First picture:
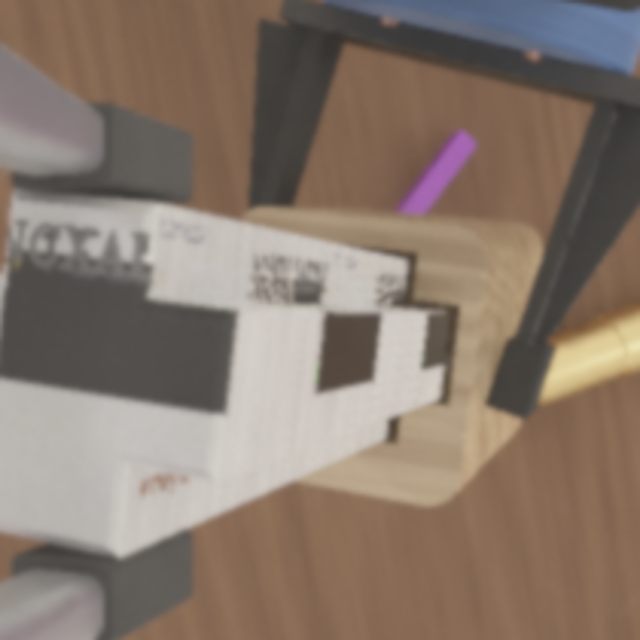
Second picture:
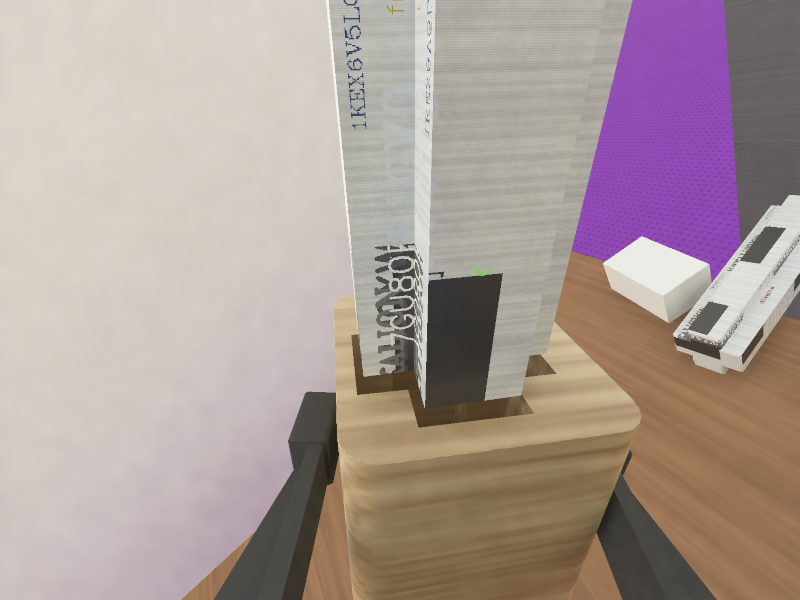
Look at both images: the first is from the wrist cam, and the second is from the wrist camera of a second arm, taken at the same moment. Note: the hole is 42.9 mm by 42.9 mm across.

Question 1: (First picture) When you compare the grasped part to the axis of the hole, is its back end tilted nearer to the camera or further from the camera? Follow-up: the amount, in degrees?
4° nearer
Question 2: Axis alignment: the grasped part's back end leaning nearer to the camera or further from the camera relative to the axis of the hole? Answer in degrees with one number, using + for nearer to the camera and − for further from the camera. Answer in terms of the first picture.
4
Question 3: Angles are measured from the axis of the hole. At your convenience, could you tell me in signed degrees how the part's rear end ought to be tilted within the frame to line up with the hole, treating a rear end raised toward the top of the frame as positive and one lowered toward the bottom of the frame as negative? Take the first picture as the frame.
-3°
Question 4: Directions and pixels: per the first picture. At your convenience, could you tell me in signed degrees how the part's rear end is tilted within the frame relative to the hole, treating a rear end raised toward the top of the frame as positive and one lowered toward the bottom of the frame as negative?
+3°
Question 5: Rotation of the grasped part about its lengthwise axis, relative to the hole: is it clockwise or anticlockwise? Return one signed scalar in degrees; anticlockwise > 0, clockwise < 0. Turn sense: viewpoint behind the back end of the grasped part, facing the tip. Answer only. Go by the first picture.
0
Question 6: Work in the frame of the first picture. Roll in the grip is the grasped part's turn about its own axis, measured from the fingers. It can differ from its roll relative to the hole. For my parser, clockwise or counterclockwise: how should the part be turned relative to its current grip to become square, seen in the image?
counterclockwise
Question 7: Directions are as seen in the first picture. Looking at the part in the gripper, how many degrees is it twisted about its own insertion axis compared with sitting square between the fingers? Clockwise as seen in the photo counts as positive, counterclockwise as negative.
7°
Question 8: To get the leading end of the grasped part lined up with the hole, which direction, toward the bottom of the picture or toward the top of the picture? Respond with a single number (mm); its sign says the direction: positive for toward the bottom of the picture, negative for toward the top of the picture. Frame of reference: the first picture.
-0.1
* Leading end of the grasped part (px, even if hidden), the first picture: (356, 344)
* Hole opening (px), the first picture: (358, 342)
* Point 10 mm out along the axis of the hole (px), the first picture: (345, 347)
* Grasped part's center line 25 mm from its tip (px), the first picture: (327, 346)
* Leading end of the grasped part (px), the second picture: (445, 341)
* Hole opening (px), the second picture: (446, 352)
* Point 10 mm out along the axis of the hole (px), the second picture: (449, 315)
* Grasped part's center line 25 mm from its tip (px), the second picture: (451, 240)
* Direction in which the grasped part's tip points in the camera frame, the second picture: [0.02, 0.84, 0.54]
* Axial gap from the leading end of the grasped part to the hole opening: 3.2 mm
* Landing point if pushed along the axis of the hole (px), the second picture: (444, 353)
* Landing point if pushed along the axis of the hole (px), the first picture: (360, 342)
